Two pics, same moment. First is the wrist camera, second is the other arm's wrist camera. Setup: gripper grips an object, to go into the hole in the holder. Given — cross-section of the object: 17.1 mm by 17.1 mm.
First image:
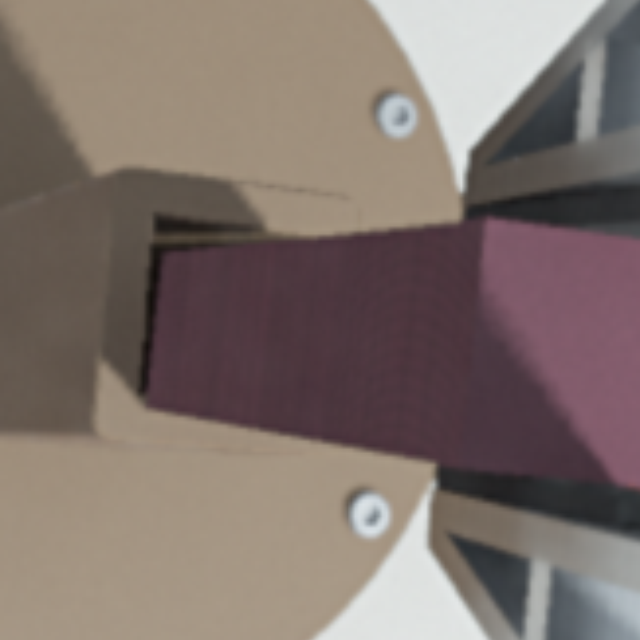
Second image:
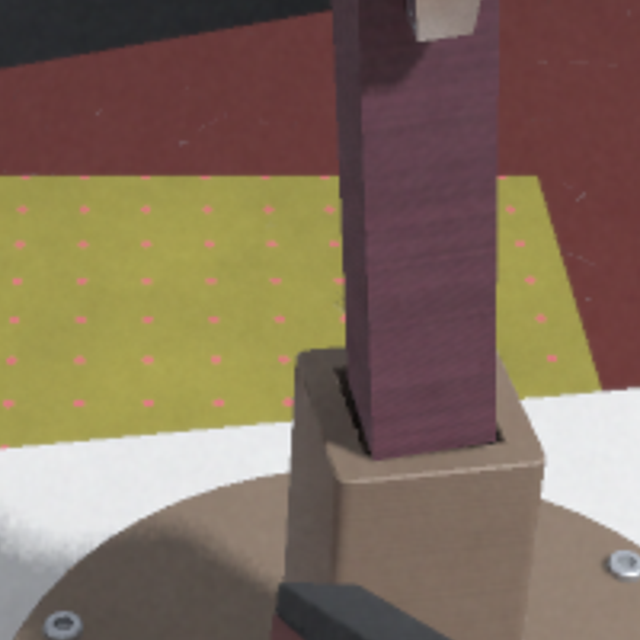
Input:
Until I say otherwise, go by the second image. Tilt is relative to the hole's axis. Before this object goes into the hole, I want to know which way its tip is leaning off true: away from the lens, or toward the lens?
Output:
Away from the lens
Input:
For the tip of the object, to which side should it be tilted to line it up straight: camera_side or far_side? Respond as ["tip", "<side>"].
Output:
["tip", "camera_side"]
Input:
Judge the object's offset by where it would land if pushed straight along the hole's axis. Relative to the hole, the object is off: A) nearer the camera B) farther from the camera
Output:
A
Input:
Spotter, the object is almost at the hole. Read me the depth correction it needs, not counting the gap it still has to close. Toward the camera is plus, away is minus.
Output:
-3 mm
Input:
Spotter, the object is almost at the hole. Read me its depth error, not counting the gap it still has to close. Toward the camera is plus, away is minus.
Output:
+3 mm
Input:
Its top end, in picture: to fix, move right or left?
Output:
right
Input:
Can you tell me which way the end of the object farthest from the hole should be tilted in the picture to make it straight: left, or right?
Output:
Right
